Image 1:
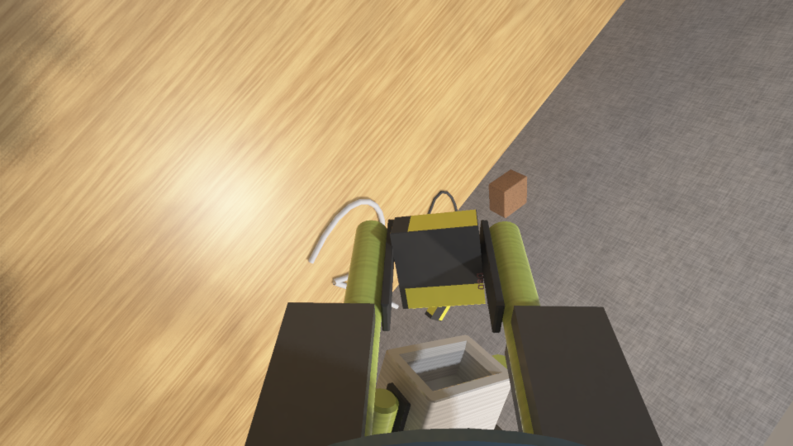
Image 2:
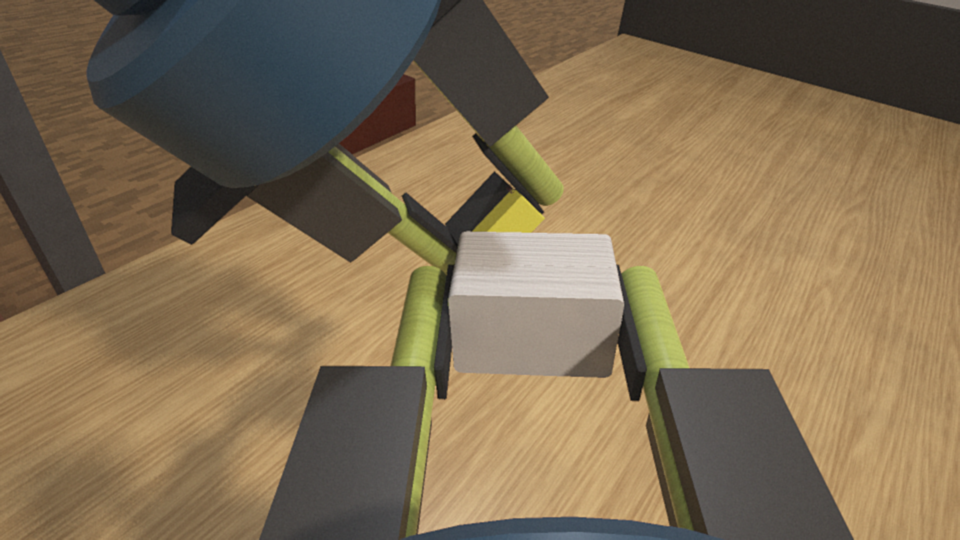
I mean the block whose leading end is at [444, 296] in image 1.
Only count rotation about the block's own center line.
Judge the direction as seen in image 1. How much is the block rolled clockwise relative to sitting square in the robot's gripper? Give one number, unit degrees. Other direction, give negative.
4
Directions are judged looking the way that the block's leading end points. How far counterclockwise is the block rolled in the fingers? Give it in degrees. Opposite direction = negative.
-4
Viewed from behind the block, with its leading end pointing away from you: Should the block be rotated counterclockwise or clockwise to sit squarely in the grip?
counterclockwise
